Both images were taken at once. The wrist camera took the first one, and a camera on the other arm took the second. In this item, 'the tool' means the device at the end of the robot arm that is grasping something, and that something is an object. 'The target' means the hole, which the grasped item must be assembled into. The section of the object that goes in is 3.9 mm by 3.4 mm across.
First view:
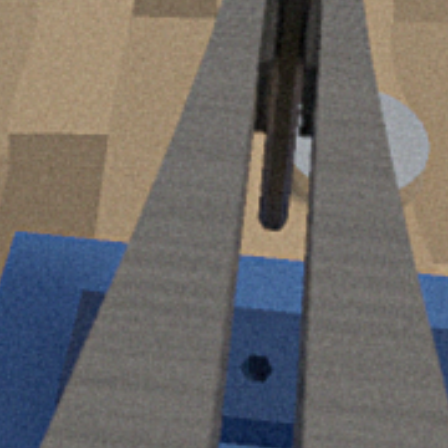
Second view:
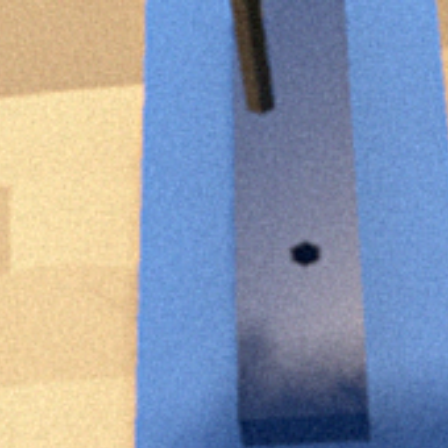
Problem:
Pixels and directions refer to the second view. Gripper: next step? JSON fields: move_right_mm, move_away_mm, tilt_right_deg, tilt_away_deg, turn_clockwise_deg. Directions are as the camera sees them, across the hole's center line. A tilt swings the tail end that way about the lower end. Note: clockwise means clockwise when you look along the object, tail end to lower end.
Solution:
{"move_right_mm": 3.4, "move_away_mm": -0.7, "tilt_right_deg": 1, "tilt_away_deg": -1, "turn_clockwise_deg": 0}
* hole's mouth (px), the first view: (256, 368)
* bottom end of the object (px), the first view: (272, 221)
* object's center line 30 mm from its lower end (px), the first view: (290, 43)
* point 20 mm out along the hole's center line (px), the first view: (264, 275)
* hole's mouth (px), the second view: (305, 253)
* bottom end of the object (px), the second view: (261, 105)
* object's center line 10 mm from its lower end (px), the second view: (251, 38)
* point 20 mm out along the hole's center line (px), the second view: (294, 144)
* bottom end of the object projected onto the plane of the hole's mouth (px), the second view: (279, 252)
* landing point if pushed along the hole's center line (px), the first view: (262, 346)
